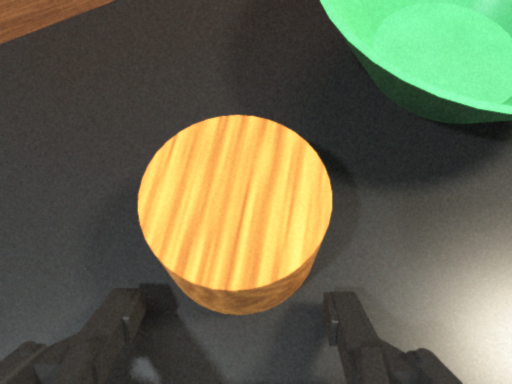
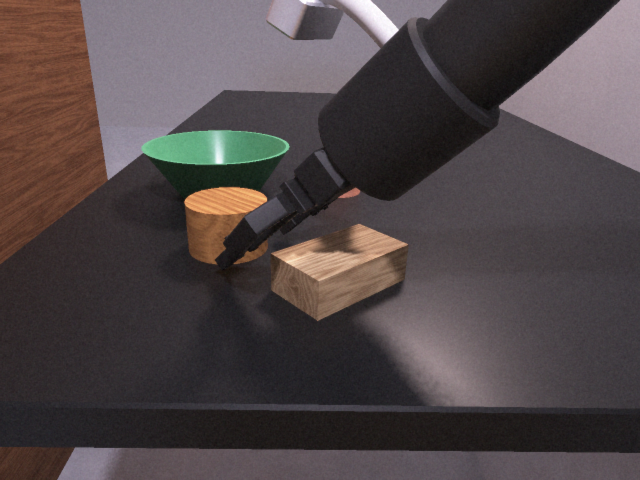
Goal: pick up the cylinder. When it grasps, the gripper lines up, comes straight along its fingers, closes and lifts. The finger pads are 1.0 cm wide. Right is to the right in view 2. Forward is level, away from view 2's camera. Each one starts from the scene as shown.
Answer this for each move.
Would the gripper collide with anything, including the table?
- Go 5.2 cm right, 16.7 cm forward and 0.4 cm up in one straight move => Yes
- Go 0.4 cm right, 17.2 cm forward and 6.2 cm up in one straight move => Yes
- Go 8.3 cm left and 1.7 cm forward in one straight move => Yes
